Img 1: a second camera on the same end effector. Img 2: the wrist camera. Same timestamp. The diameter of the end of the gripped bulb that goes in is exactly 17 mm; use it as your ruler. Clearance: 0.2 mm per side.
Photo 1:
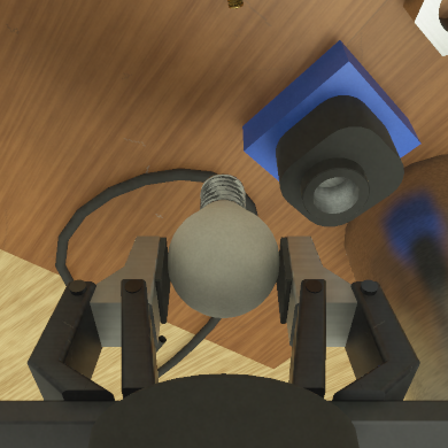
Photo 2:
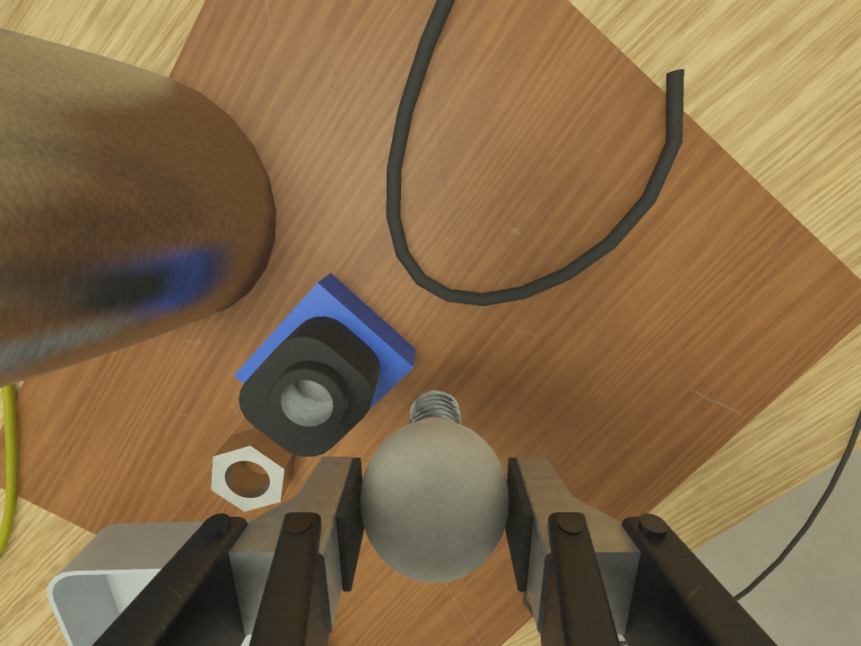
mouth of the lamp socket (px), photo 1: (336, 196)
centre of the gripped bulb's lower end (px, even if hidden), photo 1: (222, 191)
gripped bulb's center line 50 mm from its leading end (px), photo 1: (223, 288)
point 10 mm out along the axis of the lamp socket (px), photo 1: (340, 212)
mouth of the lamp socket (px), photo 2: (307, 403)
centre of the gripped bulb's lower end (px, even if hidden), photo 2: (435, 411)
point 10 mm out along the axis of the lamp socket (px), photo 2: (297, 419)
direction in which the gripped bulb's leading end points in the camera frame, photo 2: [0.01, -0.32, 0.95]
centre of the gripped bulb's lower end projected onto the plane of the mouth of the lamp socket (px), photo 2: (435, 410)
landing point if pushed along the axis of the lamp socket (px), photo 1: (222, 190)
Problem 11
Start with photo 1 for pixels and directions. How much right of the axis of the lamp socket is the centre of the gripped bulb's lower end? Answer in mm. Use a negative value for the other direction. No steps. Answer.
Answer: -41.9
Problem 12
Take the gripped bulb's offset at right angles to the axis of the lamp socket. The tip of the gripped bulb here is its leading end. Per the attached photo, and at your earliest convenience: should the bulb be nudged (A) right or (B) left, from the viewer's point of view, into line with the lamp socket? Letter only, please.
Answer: A
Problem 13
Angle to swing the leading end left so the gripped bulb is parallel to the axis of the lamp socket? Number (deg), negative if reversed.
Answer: -1
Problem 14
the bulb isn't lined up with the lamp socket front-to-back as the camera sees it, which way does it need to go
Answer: back, away from the camera
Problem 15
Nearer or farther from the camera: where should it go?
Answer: farther
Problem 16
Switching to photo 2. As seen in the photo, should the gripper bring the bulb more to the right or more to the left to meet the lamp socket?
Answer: It should bring it more to the left.
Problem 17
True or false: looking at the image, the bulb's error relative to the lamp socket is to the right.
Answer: True
